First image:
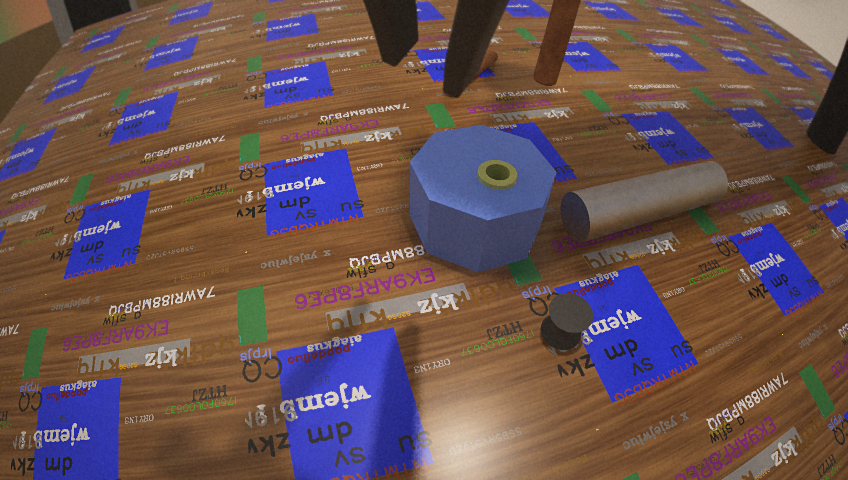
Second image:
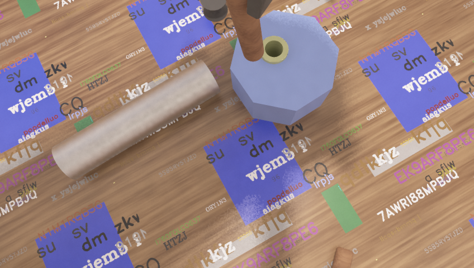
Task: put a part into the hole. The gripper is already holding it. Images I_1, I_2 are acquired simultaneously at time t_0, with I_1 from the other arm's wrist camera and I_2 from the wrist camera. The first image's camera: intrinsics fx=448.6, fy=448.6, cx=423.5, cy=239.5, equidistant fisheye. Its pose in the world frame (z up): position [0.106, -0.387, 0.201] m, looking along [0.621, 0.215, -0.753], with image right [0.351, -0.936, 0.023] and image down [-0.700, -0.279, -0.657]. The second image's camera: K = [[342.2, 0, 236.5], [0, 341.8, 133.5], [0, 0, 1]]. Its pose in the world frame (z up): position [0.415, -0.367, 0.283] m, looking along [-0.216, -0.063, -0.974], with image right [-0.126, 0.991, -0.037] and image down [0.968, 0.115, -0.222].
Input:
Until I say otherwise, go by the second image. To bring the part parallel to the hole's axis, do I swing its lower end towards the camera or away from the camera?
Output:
Towards
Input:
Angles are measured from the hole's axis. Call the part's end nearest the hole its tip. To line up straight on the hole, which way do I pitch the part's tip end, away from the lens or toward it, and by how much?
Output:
Toward the lens, 7.0°
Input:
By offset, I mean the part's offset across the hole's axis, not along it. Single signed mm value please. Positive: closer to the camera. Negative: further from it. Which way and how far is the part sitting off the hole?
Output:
26.6
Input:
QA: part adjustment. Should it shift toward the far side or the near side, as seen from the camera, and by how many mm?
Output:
Far side, 26.6 mm
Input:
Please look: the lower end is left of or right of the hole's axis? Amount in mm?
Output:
Left, 13.3 mm
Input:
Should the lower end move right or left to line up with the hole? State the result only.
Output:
Right
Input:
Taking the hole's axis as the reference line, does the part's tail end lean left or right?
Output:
Left
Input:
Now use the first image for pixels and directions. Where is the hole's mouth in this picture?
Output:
[498, 171]
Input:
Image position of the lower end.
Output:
[543, 81]
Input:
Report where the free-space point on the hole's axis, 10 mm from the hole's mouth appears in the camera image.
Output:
[500, 157]
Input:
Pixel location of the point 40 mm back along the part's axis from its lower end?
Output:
[564, 11]
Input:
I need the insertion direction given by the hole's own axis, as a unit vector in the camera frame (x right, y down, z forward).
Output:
[-0.02, 0.66, 0.75]
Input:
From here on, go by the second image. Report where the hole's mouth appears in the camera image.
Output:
[274, 48]
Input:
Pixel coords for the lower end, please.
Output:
[253, 52]
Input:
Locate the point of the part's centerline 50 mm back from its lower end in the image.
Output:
[245, 14]
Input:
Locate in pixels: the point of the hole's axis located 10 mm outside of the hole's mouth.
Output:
[274, 42]
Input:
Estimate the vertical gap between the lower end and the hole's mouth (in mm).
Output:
45.9 mm
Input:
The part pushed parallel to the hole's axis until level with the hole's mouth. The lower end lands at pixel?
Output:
[252, 80]
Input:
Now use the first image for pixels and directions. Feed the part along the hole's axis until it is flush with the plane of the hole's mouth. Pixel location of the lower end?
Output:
[529, 150]
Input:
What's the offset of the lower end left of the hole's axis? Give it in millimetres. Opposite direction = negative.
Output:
-15.0
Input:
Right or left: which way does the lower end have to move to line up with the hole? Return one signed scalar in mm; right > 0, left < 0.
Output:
-15.0
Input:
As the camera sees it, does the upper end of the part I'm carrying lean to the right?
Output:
Yes
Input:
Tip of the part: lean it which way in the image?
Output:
Right
